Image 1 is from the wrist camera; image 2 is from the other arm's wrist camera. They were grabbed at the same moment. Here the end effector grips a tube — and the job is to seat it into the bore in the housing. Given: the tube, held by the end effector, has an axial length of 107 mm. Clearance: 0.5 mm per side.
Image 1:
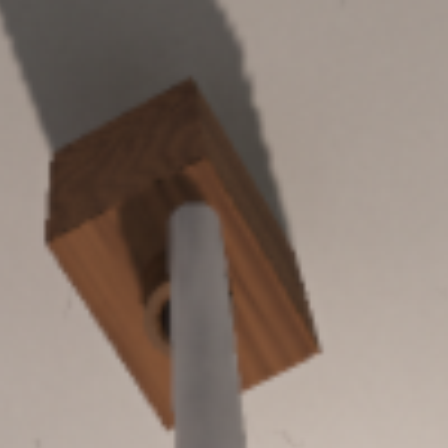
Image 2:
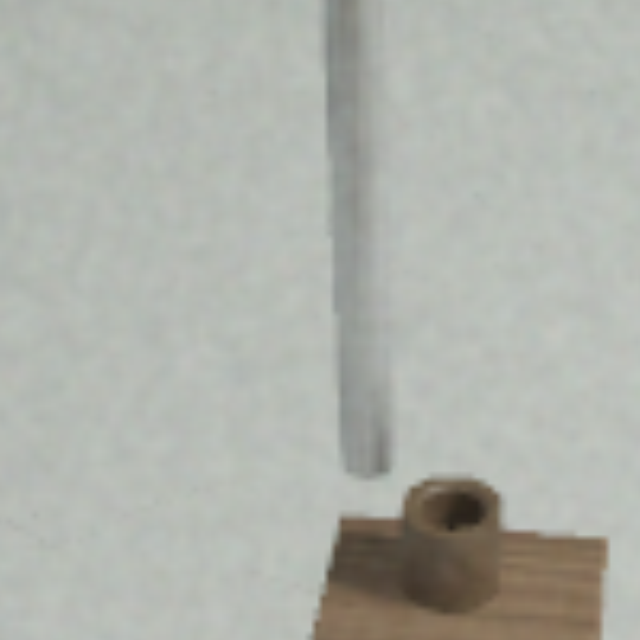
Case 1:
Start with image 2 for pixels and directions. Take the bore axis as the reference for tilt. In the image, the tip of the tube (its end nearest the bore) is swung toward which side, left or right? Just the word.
right
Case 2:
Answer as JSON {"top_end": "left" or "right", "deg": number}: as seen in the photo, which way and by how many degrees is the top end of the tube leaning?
{"top_end": "left", "deg": 2}
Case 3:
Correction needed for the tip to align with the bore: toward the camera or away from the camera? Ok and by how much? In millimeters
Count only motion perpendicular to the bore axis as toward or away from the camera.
8 mm toward
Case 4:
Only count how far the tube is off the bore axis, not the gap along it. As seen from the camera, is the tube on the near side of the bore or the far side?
far
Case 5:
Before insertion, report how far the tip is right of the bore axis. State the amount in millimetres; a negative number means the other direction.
-10
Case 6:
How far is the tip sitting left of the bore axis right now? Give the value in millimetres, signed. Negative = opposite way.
10
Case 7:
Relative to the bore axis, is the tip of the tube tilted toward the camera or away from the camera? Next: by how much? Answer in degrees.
0 deg
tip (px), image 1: (194, 228)
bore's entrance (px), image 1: (189, 319)
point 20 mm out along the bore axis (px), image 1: (197, 388)
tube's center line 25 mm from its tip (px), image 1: (200, 301)
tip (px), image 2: (369, 461)
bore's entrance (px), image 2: (452, 506)
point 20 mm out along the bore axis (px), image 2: (457, 362)
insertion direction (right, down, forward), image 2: [-0.06, 0.76, 0.65]
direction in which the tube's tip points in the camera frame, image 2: [-0.02, 0.76, 0.65]
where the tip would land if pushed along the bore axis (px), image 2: (369, 463)
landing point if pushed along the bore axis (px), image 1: (194, 227)
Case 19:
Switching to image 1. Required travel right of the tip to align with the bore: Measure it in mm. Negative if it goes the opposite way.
-2
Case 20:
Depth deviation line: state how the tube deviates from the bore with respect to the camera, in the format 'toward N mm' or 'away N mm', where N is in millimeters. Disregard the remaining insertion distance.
toward 12 mm
